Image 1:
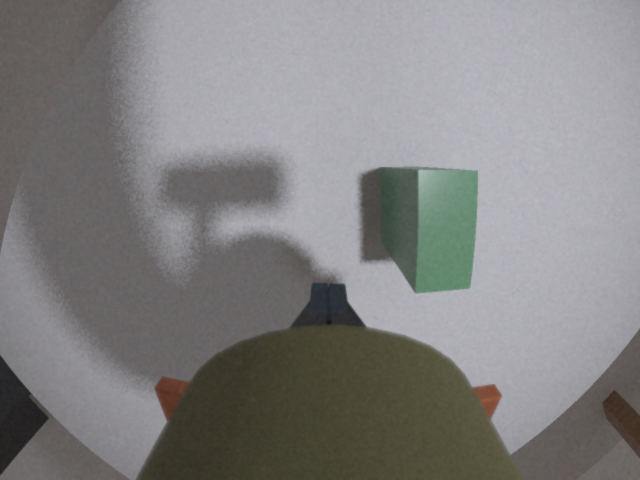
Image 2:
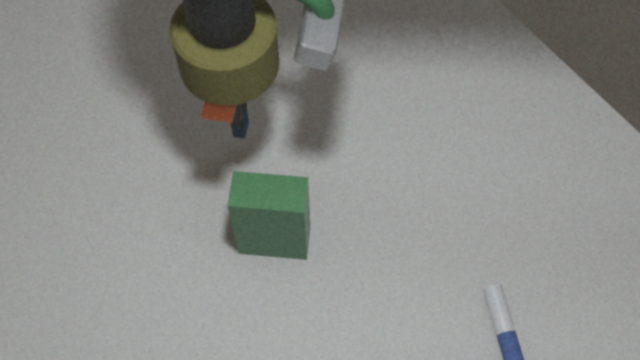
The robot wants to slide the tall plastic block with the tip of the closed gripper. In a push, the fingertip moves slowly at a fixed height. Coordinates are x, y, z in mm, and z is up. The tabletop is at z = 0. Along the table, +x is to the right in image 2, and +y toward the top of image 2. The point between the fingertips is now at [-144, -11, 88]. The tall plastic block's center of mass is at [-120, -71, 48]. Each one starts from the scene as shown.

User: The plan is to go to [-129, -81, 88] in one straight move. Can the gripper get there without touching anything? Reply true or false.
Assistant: false

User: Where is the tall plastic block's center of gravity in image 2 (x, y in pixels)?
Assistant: [271, 217]

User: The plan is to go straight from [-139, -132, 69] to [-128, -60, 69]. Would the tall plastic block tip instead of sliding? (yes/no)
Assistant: yes
